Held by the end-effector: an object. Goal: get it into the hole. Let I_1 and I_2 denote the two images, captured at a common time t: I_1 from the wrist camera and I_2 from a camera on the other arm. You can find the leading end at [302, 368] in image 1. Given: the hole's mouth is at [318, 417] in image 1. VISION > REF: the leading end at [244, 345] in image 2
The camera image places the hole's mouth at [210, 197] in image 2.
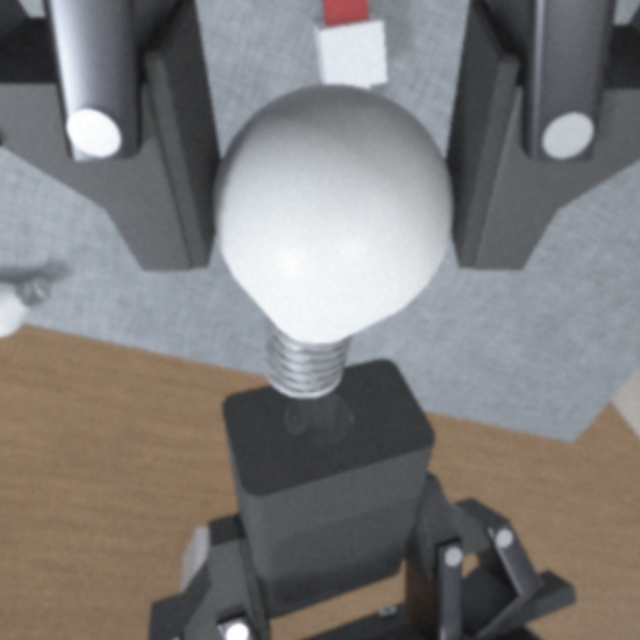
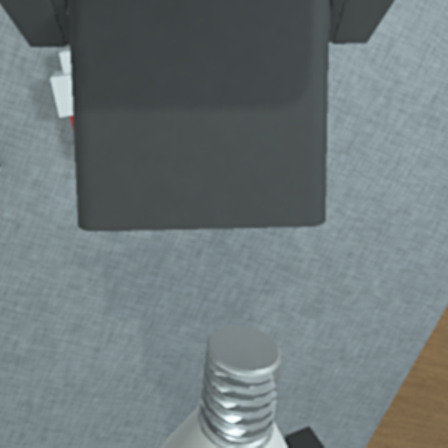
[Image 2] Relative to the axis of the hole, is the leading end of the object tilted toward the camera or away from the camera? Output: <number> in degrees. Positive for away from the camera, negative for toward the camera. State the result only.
4
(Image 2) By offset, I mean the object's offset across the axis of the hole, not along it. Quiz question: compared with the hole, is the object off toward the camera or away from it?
Toward it
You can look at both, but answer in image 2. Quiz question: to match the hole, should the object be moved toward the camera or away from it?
Away from it
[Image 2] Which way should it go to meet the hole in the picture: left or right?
Left
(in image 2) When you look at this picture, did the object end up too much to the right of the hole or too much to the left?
right
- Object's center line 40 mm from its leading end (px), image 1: [344, 158]
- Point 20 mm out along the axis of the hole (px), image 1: [320, 352]
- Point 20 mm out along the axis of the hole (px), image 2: [211, 294]
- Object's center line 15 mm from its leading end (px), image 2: [235, 424]
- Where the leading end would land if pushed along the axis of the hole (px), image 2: [243, 211]
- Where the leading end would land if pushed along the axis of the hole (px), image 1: [303, 452]
